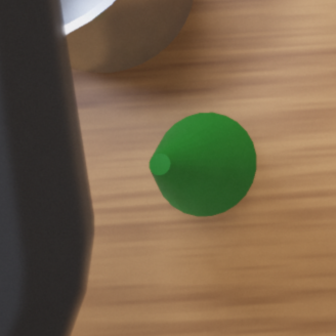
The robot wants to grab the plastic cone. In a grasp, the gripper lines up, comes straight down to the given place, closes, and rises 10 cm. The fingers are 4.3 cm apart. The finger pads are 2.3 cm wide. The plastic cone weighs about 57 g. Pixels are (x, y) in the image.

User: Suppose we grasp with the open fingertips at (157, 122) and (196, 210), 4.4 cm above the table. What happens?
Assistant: It's held firmly, and lifts cleanly.
